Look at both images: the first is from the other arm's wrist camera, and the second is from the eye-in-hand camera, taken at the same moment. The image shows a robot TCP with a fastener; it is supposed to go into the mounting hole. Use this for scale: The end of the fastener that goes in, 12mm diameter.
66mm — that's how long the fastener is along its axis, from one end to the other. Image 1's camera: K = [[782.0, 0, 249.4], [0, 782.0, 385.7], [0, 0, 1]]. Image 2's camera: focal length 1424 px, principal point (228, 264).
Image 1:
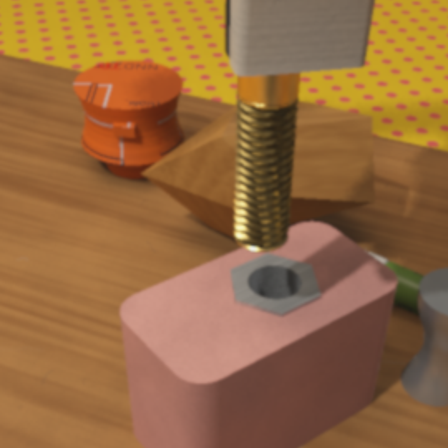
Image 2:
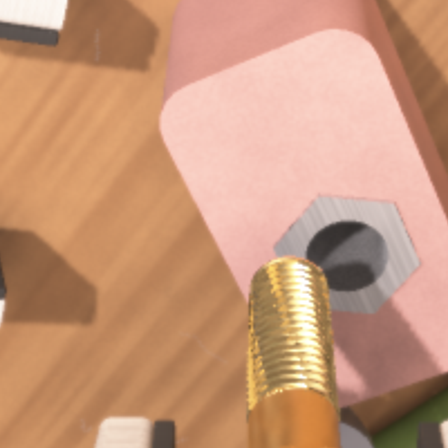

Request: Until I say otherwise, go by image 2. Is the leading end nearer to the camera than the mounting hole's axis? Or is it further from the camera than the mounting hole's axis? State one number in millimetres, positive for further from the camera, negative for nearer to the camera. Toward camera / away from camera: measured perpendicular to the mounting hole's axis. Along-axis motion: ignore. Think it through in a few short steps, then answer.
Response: Image 2: leading end at (288, 289), mounting hole at (347, 256)
Image 1: leading end at (261, 237), mounting hole at (274, 281)
Let g be the gap along the axis, d the offset away from image 2's camera, and s the offset to the right in image 2
s ≈ -9.3 mm
In image 2 it looks 3.8 mm out along the axis: 0.51 g + 0.86 d + 0.03 s = 3.8
In image 1 it looks 9.4 mm out along the axis: 0.79 g + 0.24 d + 0.57 s = 9.4
Solving: g = 20.9 mm, d = -7.7 mm
So: -7.7

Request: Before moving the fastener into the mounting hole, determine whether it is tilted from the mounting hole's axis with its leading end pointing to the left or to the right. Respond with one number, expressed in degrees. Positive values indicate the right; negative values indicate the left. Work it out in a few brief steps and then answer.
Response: Leading end at (288, 289)
30 mm back along its center line: (292, 412)
If it were straight, that would be at (294, 413)
The difference has a component of 1.4 px to the left
At about 7.79 px/mm, that's 1.4 / 7.79 = 0.2 mm
Its tail end leans asin(0.2 / 30) = 0° that way
So: 0
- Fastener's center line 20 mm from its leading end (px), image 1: (265, 154)
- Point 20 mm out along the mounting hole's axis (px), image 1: (279, 212)
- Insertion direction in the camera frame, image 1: [-0.03, 0.70, 0.72]
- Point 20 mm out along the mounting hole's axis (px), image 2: (354, 324)
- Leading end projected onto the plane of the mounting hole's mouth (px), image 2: (285, 219)
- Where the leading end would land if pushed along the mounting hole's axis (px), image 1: (257, 311)
